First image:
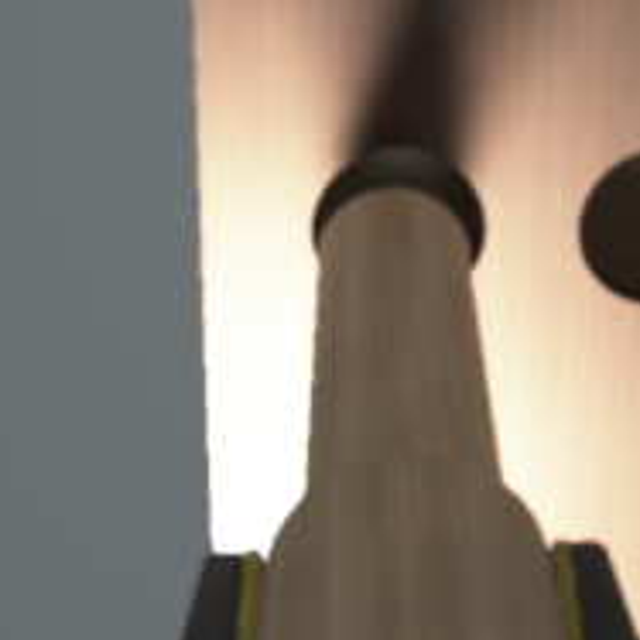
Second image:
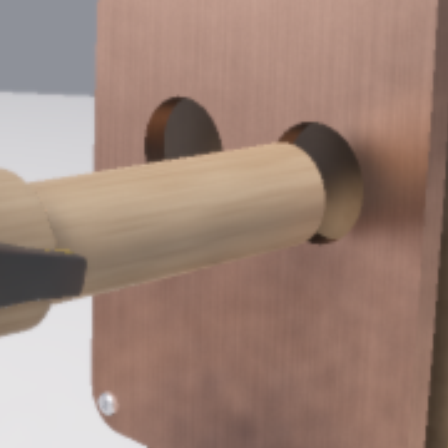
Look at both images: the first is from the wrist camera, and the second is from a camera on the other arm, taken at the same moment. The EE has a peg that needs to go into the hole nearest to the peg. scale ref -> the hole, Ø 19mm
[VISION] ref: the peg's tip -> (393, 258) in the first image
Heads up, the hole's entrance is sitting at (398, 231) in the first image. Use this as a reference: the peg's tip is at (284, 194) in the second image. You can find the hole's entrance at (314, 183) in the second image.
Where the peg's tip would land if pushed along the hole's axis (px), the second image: (317, 187)
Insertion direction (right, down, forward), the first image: [-0.09, -0.32, 0.94]
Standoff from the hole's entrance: 8 mm
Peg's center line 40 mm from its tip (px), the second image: (75, 236)
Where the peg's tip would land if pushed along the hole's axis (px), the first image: (391, 226)
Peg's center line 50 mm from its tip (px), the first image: (407, 570)
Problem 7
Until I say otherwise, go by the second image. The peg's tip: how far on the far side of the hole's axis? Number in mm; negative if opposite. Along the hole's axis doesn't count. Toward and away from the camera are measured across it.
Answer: -1
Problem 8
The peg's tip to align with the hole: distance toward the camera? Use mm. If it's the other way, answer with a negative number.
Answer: -1
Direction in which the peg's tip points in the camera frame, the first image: [-0.09, -0.32, 0.94]
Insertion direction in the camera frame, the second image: [0.65, -0.05, 0.76]
